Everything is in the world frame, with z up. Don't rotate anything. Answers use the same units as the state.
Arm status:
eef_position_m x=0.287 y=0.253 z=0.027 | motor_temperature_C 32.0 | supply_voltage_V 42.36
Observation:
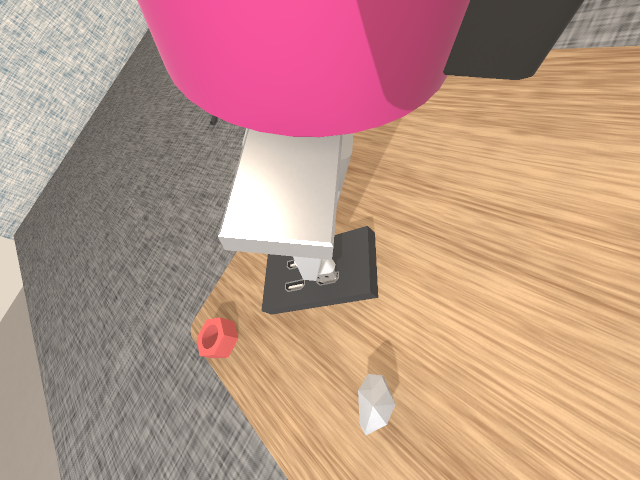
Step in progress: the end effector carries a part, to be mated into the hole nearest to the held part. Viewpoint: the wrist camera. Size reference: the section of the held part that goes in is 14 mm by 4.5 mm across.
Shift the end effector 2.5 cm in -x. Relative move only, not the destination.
x=-0.025 y=0.000 z=0.000

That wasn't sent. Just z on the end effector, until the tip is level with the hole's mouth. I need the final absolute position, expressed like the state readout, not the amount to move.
x=0.287 y=0.253 z=0.026

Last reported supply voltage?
42.36 V
